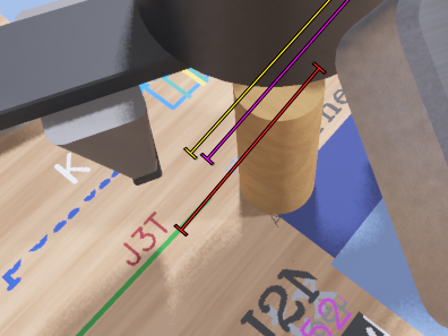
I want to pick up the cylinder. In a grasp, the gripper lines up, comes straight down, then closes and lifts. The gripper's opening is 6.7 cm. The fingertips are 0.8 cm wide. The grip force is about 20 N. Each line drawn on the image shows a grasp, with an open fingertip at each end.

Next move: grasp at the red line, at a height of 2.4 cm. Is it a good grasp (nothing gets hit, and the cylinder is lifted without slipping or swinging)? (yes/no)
yes
